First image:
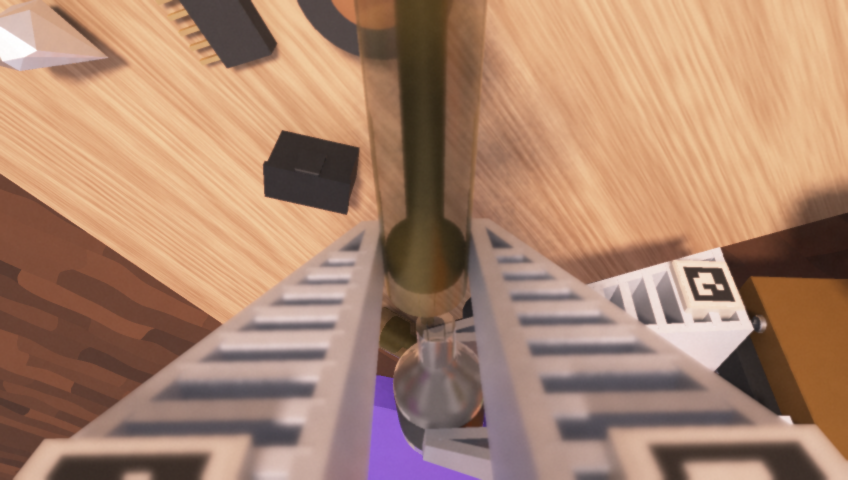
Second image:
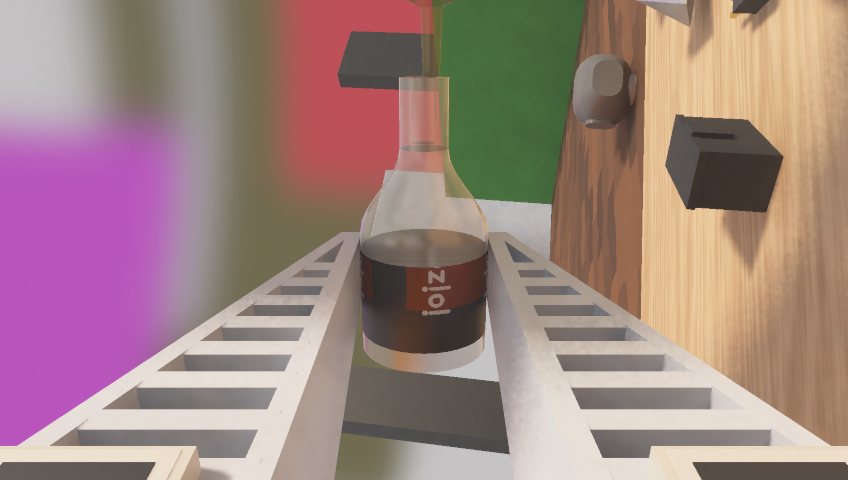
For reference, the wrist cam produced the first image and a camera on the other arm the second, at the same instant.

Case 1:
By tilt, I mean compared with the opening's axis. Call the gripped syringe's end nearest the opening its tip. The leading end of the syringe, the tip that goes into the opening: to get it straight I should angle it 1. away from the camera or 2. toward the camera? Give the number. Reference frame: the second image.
2
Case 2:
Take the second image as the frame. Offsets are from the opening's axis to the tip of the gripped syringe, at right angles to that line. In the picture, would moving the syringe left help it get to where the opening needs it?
Yes
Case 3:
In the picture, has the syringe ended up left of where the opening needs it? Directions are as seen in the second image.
No
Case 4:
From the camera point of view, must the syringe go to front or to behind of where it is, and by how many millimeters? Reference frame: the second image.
To front, 1.9 mm
